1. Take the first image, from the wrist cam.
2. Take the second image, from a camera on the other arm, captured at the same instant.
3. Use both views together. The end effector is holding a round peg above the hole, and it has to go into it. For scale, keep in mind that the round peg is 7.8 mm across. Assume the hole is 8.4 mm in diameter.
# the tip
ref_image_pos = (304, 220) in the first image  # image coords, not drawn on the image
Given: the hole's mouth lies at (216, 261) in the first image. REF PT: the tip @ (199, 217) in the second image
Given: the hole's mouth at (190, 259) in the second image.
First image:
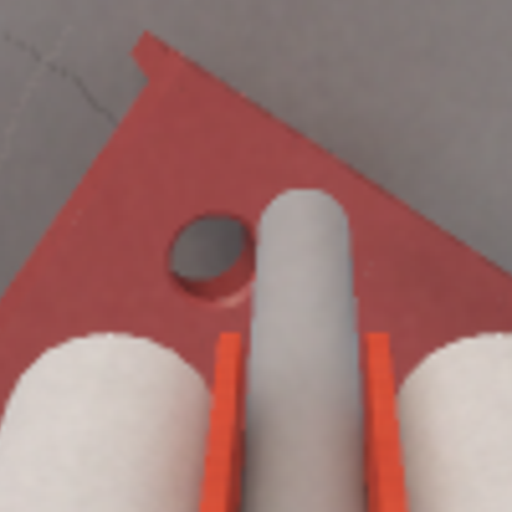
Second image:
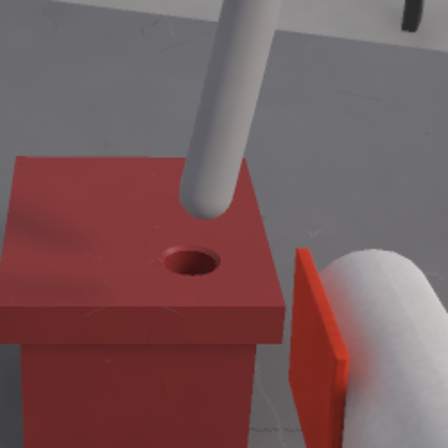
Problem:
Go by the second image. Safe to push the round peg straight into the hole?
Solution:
No. Swing the round peg's tail end 10.0° left and 9.7° towards the camera, pivoting on its tip. Move the round peg 1 mm left and 9 mm away from the camera. Then push it straight in.
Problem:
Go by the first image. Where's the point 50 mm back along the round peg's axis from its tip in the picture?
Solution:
(304, 470)
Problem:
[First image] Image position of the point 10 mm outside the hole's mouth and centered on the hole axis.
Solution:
(238, 296)
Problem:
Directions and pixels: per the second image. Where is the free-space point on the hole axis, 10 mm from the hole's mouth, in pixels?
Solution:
(193, 203)
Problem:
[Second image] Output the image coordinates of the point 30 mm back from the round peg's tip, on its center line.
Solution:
(249, 14)
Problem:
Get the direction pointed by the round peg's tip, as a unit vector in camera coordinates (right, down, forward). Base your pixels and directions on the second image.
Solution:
[-0.21, 0.92, 0.34]
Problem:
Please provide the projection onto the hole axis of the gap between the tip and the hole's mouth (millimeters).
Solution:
13 mm
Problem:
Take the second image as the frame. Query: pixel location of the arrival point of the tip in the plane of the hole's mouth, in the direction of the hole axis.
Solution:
(195, 290)
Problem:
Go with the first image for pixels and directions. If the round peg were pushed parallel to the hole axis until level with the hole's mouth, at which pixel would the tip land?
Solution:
(271, 179)
